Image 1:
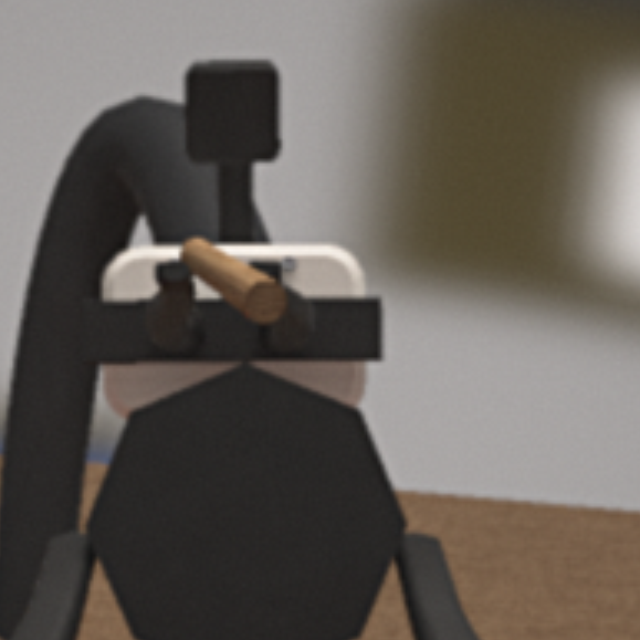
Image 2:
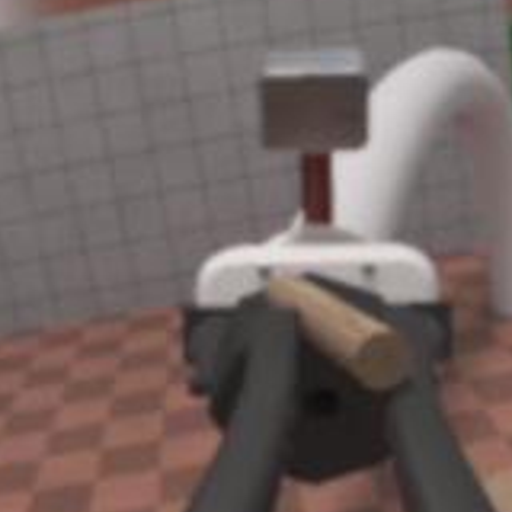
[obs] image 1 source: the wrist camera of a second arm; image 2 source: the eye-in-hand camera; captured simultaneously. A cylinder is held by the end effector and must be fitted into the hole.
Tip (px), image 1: (265, 301)
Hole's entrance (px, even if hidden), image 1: (230, 496)
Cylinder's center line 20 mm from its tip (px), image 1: (232, 279)
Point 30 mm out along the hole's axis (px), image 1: (230, 488)
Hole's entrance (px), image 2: (323, 403)
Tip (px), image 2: (286, 294)
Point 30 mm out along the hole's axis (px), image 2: (326, 508)
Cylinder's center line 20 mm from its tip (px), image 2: (318, 316)
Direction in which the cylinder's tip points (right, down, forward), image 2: [-0.28, -0.13, 0.95]
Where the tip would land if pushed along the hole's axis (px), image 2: (287, 267)
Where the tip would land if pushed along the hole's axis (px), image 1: (267, 292)
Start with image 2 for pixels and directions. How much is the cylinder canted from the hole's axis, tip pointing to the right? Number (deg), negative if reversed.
-15.5
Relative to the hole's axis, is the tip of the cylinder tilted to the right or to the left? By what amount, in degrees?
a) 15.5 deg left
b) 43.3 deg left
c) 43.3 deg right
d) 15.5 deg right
a
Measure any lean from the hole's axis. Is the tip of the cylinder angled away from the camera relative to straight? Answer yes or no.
yes
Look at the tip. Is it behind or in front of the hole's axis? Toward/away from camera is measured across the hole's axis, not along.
In front
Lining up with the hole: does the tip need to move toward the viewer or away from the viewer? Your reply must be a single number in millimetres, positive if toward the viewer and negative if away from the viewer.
-32
